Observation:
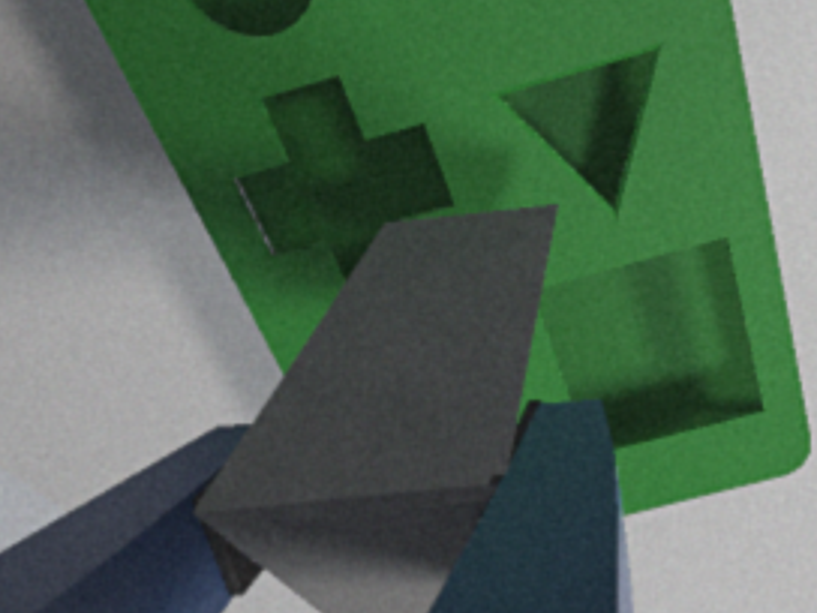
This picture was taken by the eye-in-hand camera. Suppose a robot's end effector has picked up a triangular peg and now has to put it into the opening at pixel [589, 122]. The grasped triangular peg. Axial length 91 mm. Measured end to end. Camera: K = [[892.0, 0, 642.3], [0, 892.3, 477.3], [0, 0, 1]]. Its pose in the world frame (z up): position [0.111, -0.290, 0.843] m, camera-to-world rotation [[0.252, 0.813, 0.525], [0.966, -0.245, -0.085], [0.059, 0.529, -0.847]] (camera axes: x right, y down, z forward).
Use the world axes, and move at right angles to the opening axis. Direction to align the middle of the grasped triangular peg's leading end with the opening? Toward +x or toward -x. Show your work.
Move to the right ≈ 20.8 mm, along [0.25, 0.97, 0.00]
Move toward the bottom of the picture ≈ -19.5 mm, along [0.97, -0.25, 0.00]
x: 20.8 × 0.25 + -19.5 × 0.97 = -13.7 mm
Final answer: -x
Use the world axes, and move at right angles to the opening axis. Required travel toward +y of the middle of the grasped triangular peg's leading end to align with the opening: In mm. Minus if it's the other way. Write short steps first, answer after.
Move to the right ≈ 20.8 mm, along [0.25, 0.97, 0.00]
Move toward the bottom of the picture ≈ -19.5 mm, along [0.97, -0.25, 0.00]
y: 20.8 × 0.97 + -19.5 × -0.25 = 25.1 mm
Final answer: 25.1
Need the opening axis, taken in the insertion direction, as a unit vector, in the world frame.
[0.00, 0.00, -1.00]
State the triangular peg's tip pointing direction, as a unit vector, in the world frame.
[-0.03, 0.05, -1.00]
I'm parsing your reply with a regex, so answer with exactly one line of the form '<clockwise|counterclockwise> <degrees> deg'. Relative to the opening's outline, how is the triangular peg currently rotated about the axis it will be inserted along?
clockwise 9 deg
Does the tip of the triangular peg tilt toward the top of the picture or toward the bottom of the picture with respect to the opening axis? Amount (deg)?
Up, 2°
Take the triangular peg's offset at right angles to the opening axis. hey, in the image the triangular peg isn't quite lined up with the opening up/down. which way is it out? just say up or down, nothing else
down
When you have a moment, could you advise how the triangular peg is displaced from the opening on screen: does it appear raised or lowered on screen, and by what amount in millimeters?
Lowered, 19.5 mm
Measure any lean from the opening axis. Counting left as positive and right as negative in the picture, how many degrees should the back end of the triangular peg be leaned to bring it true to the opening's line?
-2°
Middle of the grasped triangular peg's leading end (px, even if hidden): (483, 259)
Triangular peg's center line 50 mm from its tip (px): (437, 387)
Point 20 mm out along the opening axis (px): (590, 143)
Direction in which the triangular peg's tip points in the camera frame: [-0.02, -0.57, 0.82]
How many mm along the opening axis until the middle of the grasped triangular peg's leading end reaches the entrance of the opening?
Unclear from nearly end-on: probably 12 to 32 mm. A look from the side would settle it.
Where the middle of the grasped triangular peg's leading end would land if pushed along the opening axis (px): (494, 220)
